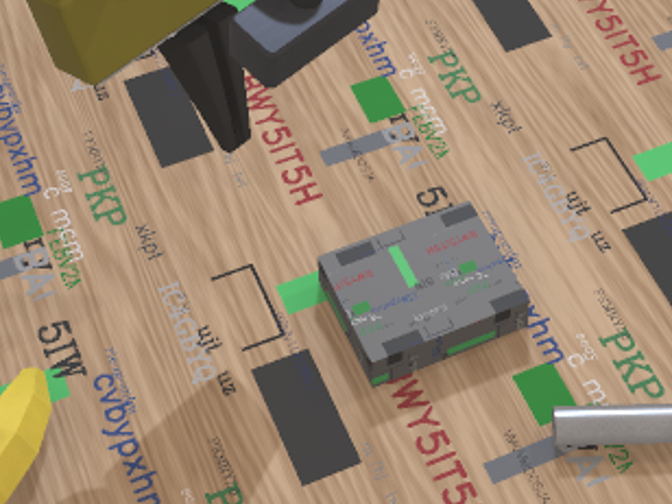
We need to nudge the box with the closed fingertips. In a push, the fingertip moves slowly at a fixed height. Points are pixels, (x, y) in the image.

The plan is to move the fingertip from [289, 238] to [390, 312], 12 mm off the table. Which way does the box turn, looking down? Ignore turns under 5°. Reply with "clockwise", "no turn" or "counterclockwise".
counterclockwise
